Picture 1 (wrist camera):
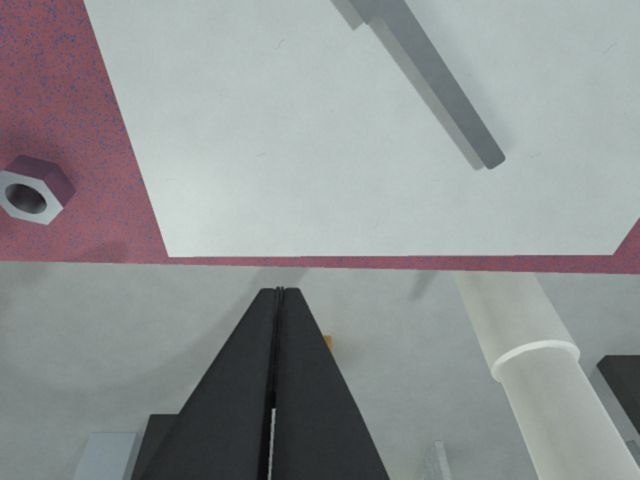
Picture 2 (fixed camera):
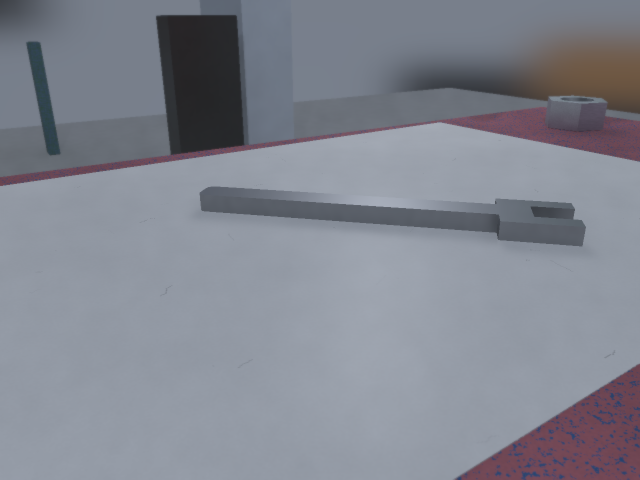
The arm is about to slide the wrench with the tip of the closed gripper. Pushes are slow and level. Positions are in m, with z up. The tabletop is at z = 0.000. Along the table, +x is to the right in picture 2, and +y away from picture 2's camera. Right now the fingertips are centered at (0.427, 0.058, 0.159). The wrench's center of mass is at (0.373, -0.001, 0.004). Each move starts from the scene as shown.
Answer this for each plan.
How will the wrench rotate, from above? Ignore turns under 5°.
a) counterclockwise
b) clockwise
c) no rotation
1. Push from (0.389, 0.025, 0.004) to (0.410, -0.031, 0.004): b
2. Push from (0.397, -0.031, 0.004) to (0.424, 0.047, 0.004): a
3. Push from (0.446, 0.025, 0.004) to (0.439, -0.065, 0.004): b
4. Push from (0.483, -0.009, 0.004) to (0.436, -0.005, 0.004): c
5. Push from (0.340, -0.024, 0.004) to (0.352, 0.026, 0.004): b
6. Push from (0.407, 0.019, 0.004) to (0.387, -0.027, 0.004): b
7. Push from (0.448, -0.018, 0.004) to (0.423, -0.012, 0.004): c
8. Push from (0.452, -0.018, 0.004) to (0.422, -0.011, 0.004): c
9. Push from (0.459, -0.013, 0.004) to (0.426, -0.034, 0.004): b
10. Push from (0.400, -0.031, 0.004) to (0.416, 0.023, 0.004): a
